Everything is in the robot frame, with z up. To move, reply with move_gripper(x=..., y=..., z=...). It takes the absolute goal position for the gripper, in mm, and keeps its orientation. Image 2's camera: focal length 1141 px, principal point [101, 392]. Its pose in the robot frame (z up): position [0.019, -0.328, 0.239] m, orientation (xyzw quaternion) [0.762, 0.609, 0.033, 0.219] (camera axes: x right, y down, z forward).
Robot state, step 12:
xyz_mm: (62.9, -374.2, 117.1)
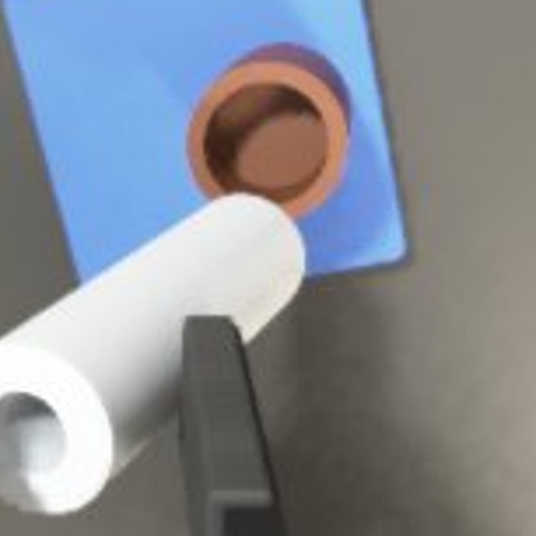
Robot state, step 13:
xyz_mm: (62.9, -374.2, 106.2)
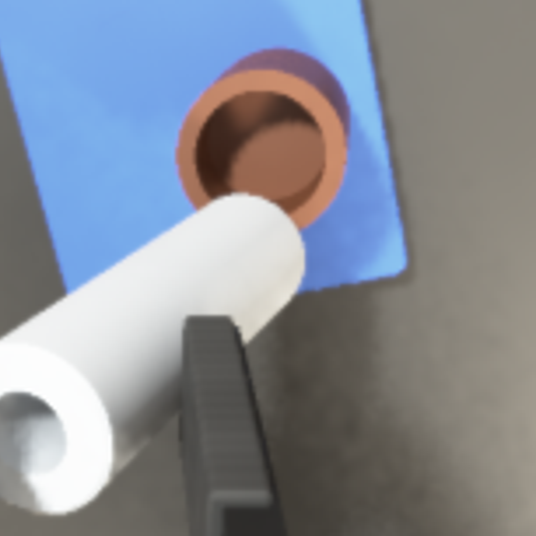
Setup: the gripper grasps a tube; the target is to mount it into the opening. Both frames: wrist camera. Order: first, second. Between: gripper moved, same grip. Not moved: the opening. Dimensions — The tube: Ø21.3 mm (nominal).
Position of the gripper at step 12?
(62.9, -374.2, 117.1)
